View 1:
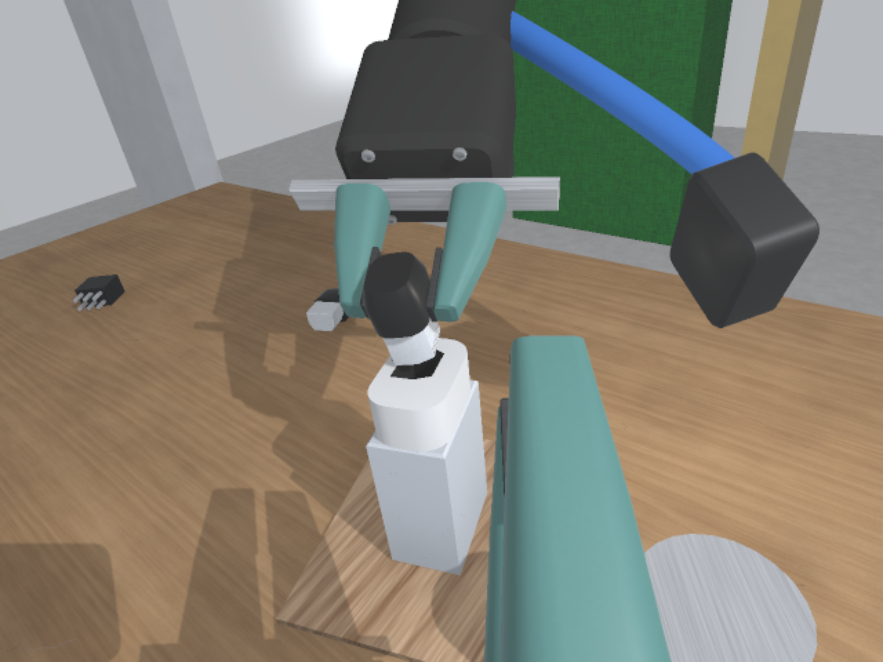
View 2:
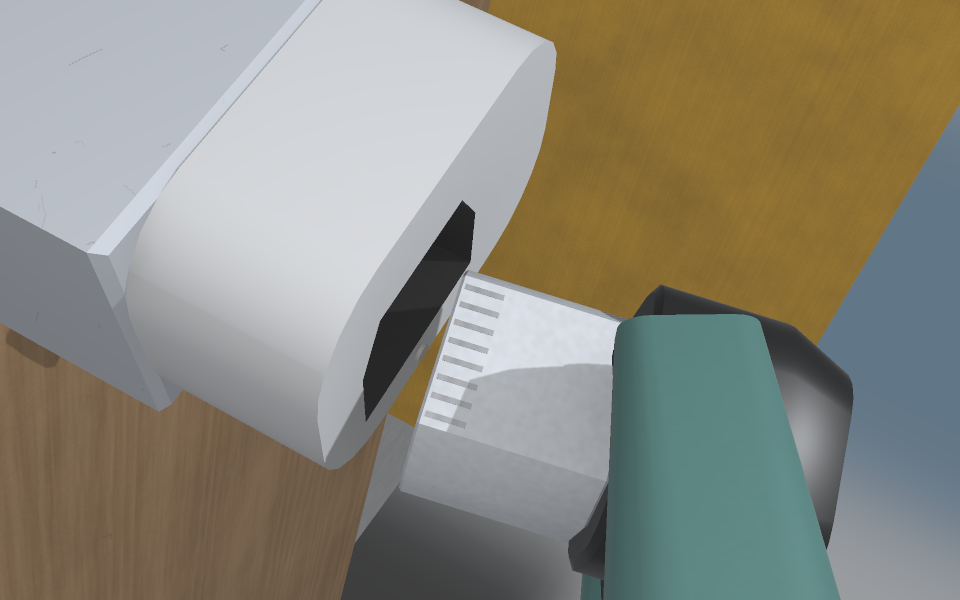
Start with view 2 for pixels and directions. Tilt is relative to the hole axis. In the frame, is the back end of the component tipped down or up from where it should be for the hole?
up
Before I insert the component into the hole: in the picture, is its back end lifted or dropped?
Lifted
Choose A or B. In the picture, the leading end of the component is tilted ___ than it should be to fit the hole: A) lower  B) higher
A
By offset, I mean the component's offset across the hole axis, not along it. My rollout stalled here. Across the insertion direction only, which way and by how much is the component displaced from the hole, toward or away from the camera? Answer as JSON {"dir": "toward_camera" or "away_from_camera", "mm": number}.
{"dir": "toward_camera", "mm": 1.0}
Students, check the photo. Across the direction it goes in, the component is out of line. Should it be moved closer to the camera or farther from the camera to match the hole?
Farther
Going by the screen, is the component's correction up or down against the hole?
The correction is up on the screen.
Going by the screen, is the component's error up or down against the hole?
The error is down on the screen.
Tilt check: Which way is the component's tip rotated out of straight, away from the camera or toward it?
The tip is rotated 11° toward the camera.
